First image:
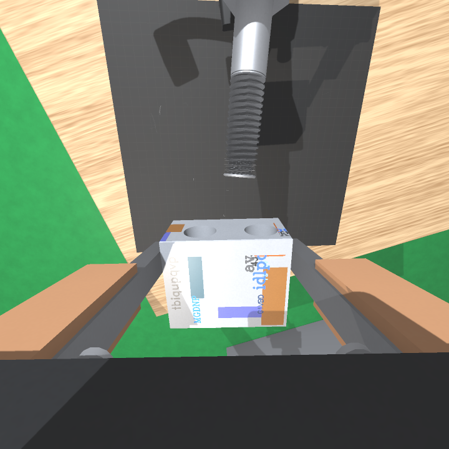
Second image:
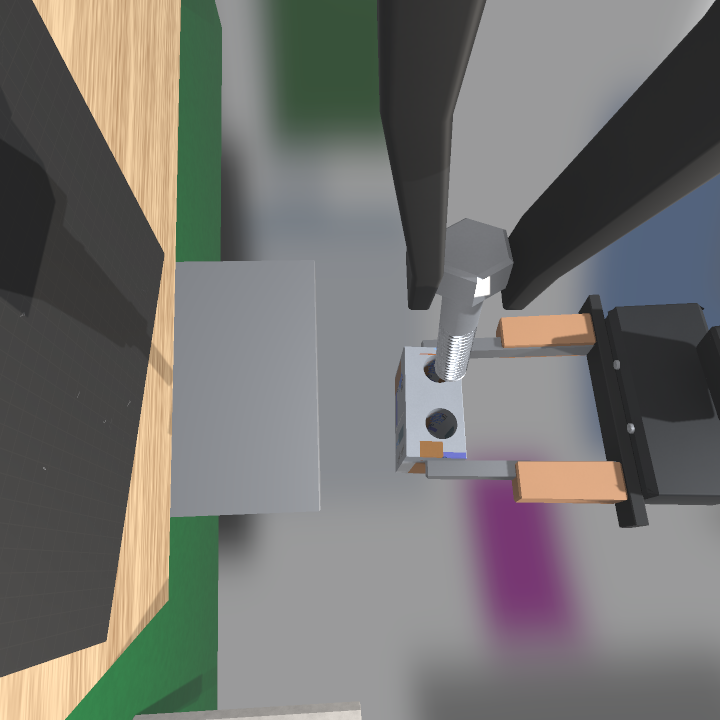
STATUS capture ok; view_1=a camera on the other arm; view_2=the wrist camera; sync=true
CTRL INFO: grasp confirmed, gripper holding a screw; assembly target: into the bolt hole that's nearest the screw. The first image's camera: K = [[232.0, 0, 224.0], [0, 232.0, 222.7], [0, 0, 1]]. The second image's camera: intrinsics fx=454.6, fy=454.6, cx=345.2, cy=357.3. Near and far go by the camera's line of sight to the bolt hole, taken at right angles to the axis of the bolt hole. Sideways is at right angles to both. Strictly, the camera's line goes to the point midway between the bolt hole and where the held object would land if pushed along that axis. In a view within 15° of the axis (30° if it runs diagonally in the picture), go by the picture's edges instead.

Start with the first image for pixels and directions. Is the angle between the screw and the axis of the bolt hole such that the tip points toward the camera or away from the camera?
Toward
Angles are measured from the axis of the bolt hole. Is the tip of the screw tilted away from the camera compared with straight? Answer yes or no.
no
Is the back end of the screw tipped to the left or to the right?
right
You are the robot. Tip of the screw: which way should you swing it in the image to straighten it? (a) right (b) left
a
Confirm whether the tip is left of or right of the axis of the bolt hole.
Left
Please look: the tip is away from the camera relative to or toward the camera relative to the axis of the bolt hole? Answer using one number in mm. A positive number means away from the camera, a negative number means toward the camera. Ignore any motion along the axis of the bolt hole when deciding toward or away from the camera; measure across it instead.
-1.2
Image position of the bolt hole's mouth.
(260, 229)
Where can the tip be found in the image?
(239, 177)
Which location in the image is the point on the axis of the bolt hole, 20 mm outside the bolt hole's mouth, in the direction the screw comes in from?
(261, 191)
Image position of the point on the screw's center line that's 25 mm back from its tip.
(244, 121)
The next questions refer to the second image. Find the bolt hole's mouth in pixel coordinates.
(438, 368)
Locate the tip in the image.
(450, 368)
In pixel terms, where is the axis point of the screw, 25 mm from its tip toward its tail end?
(454, 342)
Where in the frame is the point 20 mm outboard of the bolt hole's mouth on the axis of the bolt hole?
(445, 354)
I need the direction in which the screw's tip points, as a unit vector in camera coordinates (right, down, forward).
[0.12, 0.49, 0.87]
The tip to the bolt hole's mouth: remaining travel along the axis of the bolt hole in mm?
27.5 mm
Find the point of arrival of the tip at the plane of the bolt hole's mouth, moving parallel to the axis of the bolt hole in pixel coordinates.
(439, 387)
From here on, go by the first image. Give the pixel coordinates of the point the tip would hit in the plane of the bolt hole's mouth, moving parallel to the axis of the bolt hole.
(239, 230)
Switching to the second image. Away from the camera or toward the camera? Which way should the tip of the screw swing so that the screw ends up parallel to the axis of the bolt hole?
Away
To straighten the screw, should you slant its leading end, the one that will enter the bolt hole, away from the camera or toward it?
away
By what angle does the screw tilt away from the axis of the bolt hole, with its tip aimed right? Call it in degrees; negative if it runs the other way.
9
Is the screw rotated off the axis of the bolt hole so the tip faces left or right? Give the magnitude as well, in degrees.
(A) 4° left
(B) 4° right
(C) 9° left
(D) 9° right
D
